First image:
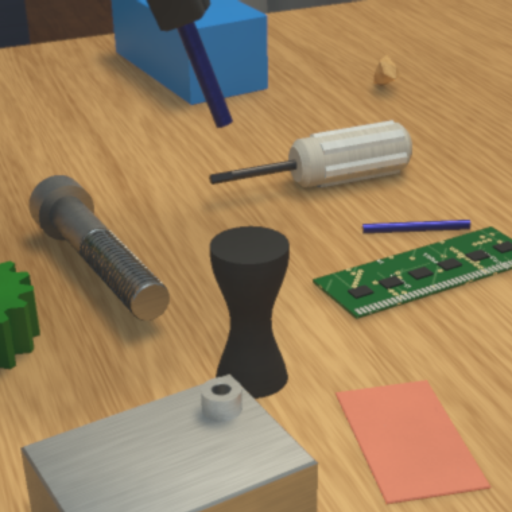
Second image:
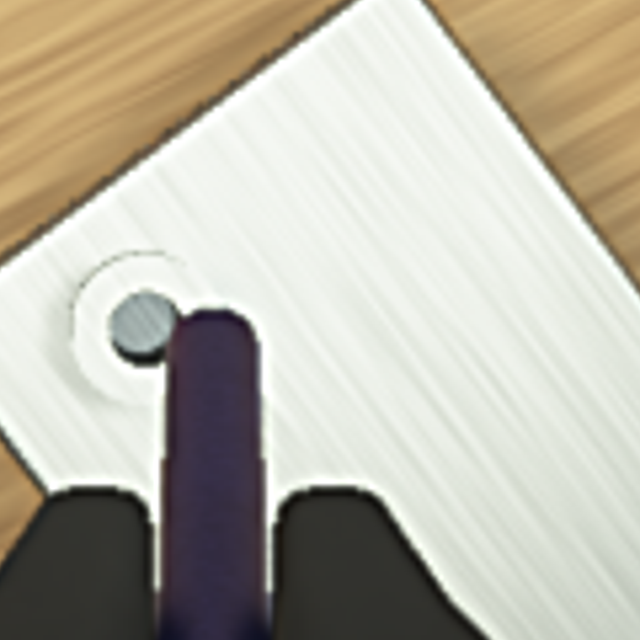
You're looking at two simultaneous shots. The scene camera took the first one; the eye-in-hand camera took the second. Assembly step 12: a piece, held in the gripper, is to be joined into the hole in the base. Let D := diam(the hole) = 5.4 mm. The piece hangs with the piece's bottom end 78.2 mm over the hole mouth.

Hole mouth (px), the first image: (221, 389)
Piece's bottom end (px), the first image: (224, 124)
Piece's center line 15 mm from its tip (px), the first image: (201, 64)
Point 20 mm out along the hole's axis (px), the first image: (218, 328)
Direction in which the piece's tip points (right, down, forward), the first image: [0.36, 0.83, 0.42]
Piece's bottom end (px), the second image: (213, 349)
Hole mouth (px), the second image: (147, 330)
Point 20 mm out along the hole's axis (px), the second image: (157, 346)
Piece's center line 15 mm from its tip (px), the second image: (213, 498)
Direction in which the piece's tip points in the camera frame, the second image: [0.00, -0.30, 0.95]
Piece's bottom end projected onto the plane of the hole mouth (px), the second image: (151, 285)
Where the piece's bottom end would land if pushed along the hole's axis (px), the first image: (232, 390)

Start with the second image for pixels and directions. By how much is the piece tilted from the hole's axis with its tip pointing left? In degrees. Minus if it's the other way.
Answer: -3

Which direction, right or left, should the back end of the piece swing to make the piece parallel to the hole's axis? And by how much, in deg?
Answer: Right, 3°

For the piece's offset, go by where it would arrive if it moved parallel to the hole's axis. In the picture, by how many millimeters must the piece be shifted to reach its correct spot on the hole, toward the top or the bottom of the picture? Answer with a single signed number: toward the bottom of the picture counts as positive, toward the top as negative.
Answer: +3 mm

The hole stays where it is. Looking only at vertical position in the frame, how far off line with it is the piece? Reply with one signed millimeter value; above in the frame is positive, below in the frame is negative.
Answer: +3 mm

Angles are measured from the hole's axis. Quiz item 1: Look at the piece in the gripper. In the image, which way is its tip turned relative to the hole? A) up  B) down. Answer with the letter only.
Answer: A

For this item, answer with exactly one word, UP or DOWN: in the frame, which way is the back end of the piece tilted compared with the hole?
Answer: DOWN

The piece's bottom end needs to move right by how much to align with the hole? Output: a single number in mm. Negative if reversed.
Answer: 0
